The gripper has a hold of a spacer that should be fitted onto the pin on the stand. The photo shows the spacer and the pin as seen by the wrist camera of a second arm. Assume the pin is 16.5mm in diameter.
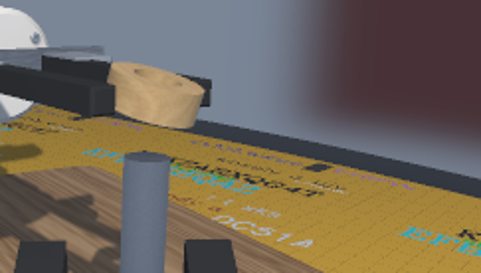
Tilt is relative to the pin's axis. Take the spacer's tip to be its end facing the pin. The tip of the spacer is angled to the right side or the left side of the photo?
It is angled to the left side.

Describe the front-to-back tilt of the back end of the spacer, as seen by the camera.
Leaning toward the camera

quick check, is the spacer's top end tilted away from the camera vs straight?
no

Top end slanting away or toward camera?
toward
